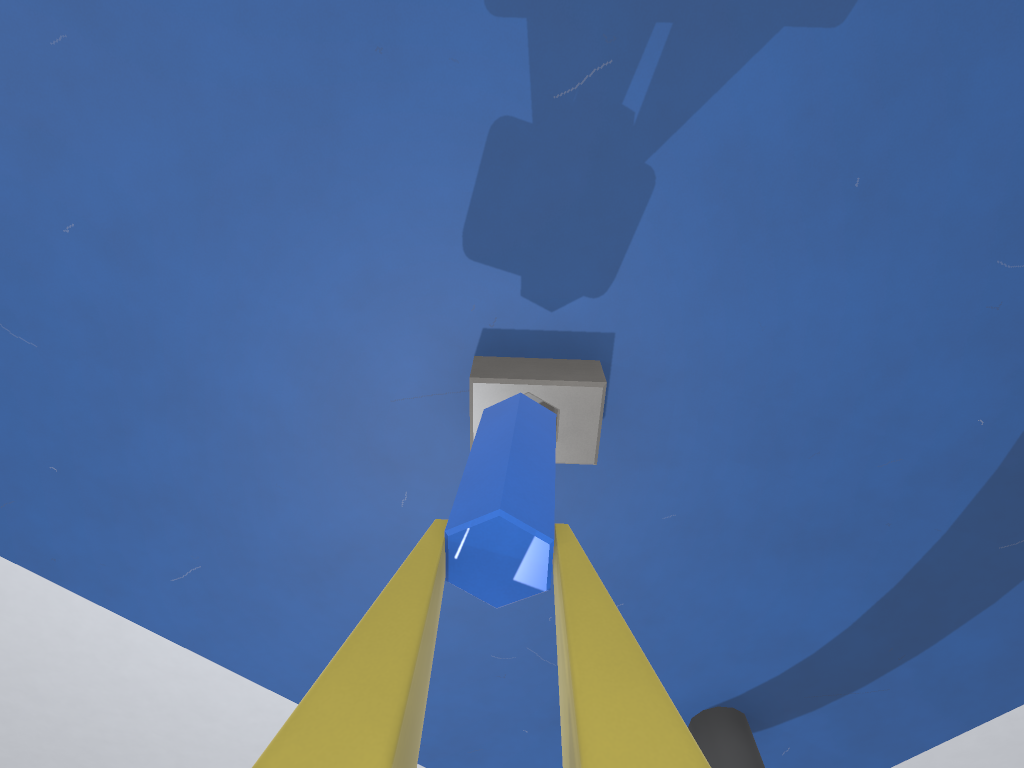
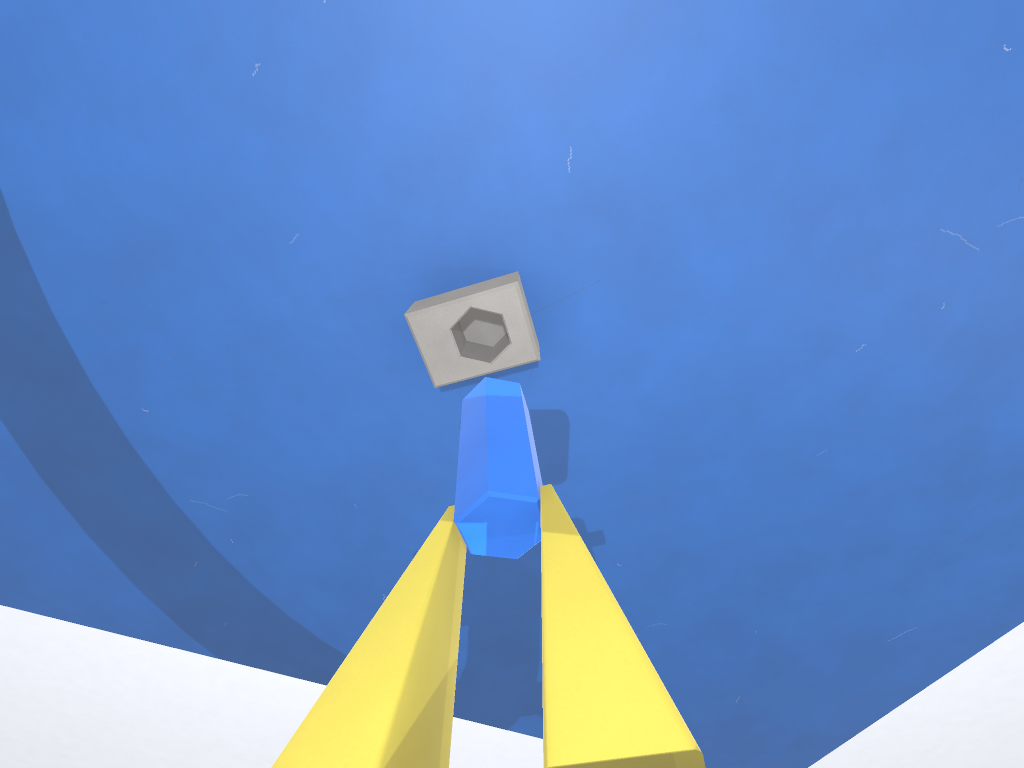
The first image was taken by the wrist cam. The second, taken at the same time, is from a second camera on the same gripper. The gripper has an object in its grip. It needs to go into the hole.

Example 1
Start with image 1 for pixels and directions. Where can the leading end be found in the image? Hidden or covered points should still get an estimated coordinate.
(519, 429)
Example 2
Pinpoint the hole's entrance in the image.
(526, 424)
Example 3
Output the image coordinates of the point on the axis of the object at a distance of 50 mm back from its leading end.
(508, 495)
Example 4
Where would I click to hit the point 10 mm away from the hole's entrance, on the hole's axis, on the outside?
(527, 434)
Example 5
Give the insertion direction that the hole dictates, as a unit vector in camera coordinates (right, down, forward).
[0.02, -0.44, 0.90]
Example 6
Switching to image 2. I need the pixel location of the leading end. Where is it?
(496, 404)
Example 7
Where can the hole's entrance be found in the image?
(480, 336)
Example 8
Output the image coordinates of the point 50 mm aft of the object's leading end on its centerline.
(499, 466)
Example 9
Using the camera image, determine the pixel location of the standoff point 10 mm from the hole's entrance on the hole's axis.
(479, 342)
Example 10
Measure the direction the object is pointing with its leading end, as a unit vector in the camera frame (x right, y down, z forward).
[-0.06, -0.48, 0.88]
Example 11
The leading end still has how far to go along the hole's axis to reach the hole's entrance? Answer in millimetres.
44.5 mm
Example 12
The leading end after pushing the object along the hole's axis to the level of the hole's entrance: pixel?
(499, 369)
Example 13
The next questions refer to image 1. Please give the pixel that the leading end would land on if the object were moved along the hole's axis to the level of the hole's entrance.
(519, 384)
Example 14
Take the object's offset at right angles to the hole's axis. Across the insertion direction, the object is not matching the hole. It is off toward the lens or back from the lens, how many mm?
Toward the lens, 23.6 mm.
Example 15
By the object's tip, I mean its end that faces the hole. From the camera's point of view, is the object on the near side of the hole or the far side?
The near side.
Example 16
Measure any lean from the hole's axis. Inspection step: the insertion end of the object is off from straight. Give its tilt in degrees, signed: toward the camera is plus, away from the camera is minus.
-4°
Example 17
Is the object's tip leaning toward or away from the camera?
It's leaning away from the camera.
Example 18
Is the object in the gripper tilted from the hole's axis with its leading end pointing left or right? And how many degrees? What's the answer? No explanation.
right, 4°
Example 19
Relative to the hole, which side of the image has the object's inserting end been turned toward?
Right
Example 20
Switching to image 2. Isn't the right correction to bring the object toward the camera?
Yes
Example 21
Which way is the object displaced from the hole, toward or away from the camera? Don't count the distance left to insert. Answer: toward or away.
away
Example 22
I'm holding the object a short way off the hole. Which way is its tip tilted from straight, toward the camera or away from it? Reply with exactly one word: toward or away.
toward
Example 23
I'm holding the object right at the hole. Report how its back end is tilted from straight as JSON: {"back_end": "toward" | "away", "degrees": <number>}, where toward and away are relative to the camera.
{"back_end": "away", "degrees": 2}
